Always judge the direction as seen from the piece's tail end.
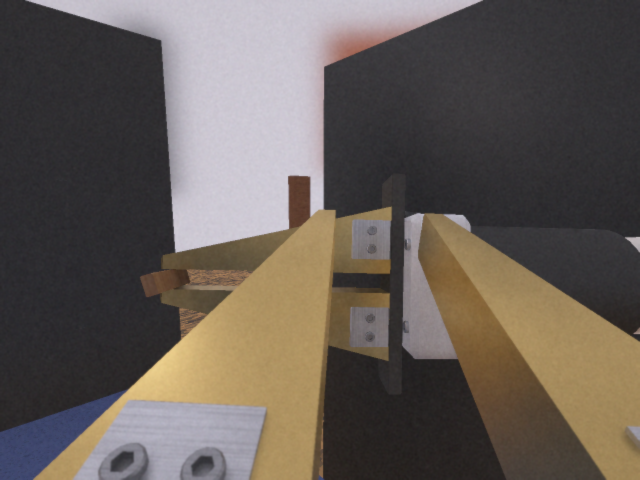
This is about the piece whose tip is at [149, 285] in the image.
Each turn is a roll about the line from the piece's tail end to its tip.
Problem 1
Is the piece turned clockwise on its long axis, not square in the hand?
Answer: Yes
